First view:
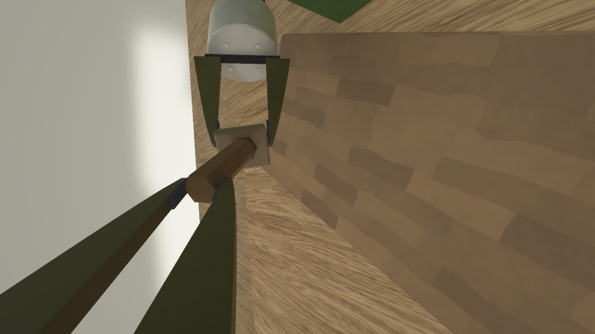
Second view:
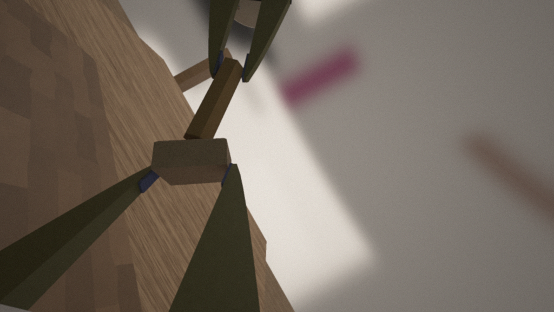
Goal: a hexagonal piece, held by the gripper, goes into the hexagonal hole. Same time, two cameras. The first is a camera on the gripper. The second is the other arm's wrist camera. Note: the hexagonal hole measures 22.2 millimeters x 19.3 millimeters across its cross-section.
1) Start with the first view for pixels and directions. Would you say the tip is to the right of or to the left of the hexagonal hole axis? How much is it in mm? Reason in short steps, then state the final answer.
Tip at (243, 149), hexagonal hole at (245, 148)
Gap along the axis ≈ 5.3 mm
Pushed straight in, it lands at (243, 147)
Its miss has a component of 1.5 px to the left
Scale that way ≈ 1.1 px/mm
Offset = 1.5 / 1.1 = 1.4 mm
Answer: 1.4 mm left
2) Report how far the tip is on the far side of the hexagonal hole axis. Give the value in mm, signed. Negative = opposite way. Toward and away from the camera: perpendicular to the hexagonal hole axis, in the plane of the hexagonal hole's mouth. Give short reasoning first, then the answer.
The first view: tip at (243, 149), hexagonal hole at (245, 148)
The second view: tip at (196, 141), hexagonal hole at (194, 148)
Let g be the gap along the axis, d the offset away from the first view's camera, and s the offset to the right in the first view
s ≈ -1.3 mm
In the first view it looks 0.5 mm out along the axis: 0.3 g + 0.95 d + 0.01 s = 0.5
In the second view it looks 5.4 mm out along the axis: 0.9 g - 0.41 d - 0.12 s = 5.4
Solving: g = 5.3 mm, d = -1.1 mm
Answer: -1.1
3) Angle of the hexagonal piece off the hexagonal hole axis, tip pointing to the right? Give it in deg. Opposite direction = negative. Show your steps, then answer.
Tip at (243, 149)
50 mm back along its center line: (219, 171)
If it were straight, that would be at (246, 170)
The difference has a component of 27.2 px to the left
At about 1.44 px/mm, that's 27.2 / 1.44 = 18.9 mm
Its back end leans asin(18.9 / 50) = 22° that way, so its tip points to the right
Answer: 22
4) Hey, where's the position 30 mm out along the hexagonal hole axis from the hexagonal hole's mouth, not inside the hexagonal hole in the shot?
(246, 159)
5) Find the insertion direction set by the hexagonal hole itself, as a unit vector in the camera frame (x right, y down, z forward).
[-0.24, -0.37, 0.90]
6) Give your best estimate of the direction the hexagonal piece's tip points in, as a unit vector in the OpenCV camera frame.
[0.15, -0.39, 0.91]
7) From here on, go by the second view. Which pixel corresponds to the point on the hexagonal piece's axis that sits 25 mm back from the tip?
(209, 114)
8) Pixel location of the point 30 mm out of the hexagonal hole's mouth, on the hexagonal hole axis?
(196, 114)
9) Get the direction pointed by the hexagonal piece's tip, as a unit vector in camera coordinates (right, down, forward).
[-0.28, 0.88, -0.40]
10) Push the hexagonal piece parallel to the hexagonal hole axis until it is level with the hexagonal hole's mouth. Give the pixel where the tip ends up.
(196, 148)
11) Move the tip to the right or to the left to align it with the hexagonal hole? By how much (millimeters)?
1.0 mm left
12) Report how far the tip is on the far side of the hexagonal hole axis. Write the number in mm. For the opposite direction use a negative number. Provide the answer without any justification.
-1.4
